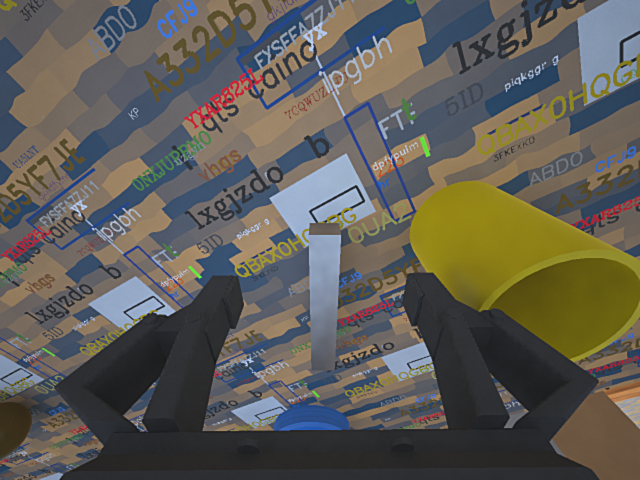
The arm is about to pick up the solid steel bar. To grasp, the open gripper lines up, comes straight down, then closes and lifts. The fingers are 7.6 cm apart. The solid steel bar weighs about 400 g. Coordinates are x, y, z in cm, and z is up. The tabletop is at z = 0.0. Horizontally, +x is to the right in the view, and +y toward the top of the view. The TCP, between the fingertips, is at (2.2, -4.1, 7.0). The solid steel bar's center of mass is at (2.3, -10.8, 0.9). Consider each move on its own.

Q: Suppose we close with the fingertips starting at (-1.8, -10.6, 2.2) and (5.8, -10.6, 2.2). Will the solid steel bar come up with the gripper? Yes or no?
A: No

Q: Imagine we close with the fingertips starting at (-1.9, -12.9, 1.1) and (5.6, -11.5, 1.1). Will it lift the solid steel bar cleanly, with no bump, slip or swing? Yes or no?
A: Yes

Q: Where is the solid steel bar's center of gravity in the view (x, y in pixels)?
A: (323, 305)
